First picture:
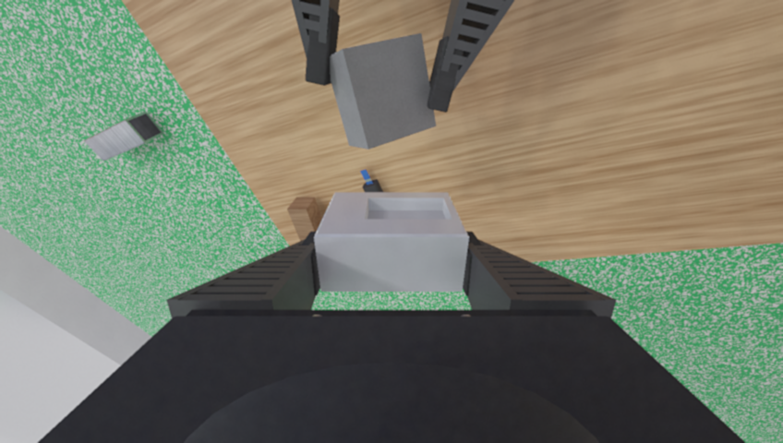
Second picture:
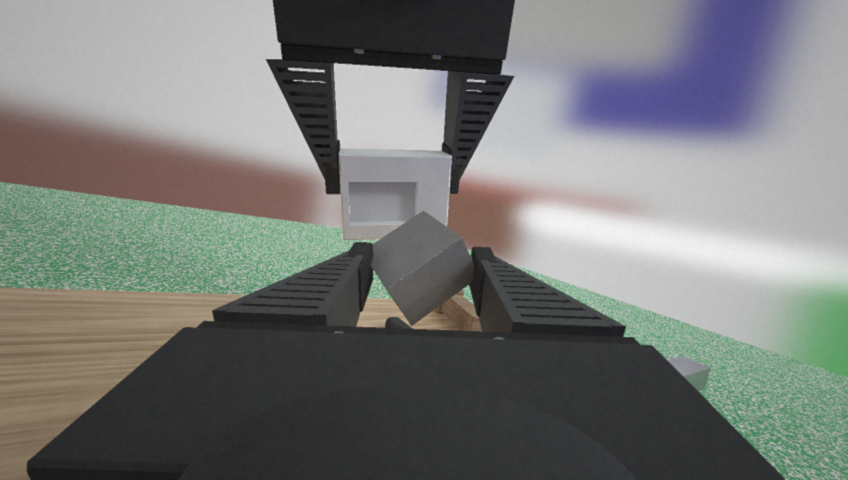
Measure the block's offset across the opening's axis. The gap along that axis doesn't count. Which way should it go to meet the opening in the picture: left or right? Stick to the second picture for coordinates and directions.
Left
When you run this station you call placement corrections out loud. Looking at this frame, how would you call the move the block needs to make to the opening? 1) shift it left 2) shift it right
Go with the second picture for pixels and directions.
1
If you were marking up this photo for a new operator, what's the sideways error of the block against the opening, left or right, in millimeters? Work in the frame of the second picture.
Right, 2.2 mm
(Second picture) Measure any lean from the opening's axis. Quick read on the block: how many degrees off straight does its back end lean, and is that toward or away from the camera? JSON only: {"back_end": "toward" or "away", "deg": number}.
{"back_end": "away", "deg": 5}
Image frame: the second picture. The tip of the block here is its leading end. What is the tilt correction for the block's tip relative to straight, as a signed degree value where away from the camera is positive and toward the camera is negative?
+5°
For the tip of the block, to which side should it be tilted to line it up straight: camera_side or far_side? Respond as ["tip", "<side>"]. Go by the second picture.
["tip", "far_side"]
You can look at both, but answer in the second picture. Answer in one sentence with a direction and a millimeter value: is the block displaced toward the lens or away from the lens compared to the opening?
It is displaced 14.3 mm away from the lens.
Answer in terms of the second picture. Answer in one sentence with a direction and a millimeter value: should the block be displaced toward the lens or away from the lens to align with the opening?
It should be displaced 14.3 mm toward the lens.
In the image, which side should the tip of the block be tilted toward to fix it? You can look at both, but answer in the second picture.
Right
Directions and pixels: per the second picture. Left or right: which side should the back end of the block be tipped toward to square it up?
Left
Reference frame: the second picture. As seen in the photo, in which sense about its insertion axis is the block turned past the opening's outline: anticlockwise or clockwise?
anticlockwise
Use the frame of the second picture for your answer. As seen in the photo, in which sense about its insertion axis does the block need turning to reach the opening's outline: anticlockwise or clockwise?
clockwise
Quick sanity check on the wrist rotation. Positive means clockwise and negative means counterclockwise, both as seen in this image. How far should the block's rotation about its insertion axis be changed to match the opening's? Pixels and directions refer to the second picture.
30°
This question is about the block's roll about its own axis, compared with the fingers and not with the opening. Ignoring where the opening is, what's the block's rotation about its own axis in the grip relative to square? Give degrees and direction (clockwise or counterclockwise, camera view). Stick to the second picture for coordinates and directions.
29° counterclockwise
